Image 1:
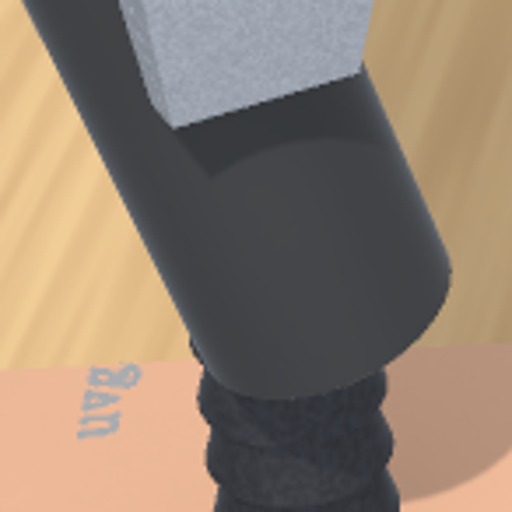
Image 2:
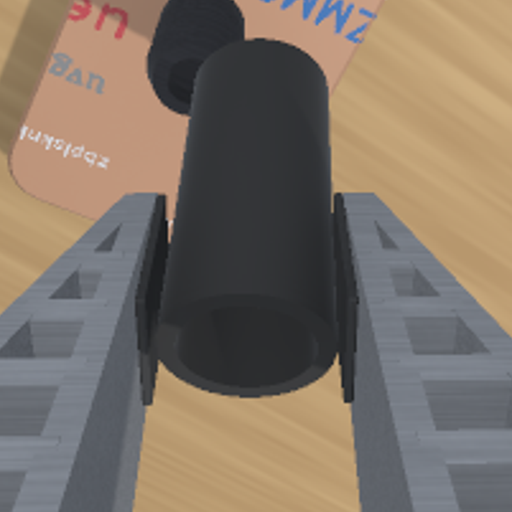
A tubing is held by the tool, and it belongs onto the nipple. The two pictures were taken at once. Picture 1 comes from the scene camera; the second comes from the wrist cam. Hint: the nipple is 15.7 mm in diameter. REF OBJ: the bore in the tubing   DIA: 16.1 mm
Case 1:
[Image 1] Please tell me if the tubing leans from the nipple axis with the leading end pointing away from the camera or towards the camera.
Away

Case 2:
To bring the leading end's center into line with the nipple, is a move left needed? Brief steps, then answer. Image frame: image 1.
Leading end at (326, 308), nipple at (278, 271)
Gap along the axis ≈ 2.9 mm
Pushed straight on, it lands at (329, 339)
Its miss has a component of 43.4 px right
Scale that way ≈ 12.67 px/mm
Offset = 43.4 / 12.67 = 3.4 mm
So: Yes

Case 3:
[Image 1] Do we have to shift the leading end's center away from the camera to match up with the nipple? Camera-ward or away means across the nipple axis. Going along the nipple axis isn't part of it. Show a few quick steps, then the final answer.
Image 1: leading end at (326, 308), nipple at (278, 271)
Image 2: leading end at (261, 90), nipple at (191, 81)
Let g be the gap along the axis, d the offset away from image 1's camera, and s the offset to the right in image 1
s ≈ 3.4 mm
In image 1 it looks -3.3 mm out along the axis: 0.84 g + 0.55 d = -3.3
In image 2 it looks 10.7 mm across the axis (right is positive): -0.99 d + 0.13 s = 10.7
Solving: g = 2.9 mm, d = -10.4 mm
So: Yes

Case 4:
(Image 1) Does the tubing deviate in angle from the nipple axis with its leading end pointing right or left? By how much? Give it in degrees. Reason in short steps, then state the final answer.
Leading end at (326, 308)
10 mm back along its center line: (280, 212)
If it were straight, that would be at (314, 199)
The difference has a component of 34.9 px left
At about 13.2 px/mm, that's 34.9 / 13.2 = 2.6 mm
Its back end leans asin(2.6 / 10) = 15° that way, so its leading end points right
So: Right, 15 degrees
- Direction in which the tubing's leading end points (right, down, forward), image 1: [0.35, 0.77, 0.53]
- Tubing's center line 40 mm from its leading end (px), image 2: (248, 309)
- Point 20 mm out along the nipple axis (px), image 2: (180, 142)
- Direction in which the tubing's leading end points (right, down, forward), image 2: [0.01, -0.63, 0.78]
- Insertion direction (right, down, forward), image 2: [-0.03, -0.39, 0.92]
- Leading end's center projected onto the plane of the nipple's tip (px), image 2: (261, 82)
